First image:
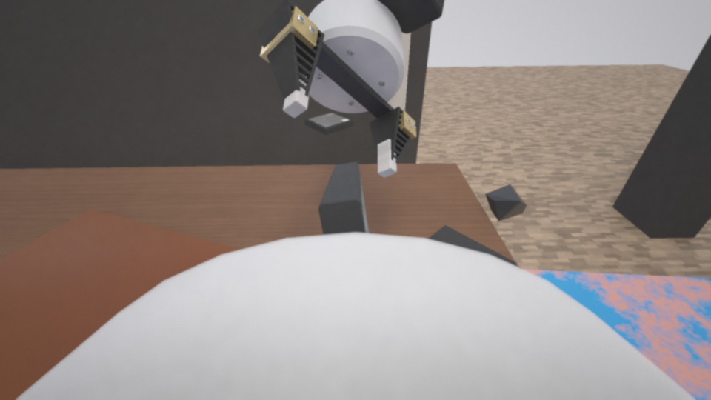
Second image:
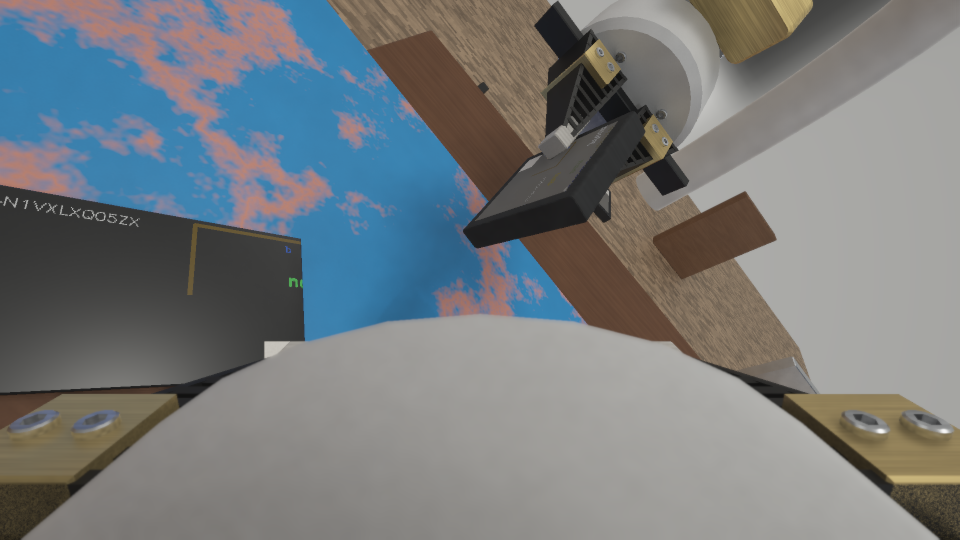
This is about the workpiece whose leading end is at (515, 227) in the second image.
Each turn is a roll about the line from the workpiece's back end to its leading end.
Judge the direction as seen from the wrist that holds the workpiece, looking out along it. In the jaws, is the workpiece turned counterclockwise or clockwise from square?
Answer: counterclockwise
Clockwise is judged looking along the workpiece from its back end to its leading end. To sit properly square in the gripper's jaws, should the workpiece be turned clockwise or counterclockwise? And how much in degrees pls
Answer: clockwise, 8.7 degrees
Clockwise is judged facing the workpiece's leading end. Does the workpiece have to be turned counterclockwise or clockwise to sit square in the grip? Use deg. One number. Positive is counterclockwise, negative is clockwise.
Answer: 8.7
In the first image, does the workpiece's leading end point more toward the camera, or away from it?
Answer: away
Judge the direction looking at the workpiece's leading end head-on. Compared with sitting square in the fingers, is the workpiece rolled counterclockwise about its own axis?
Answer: no
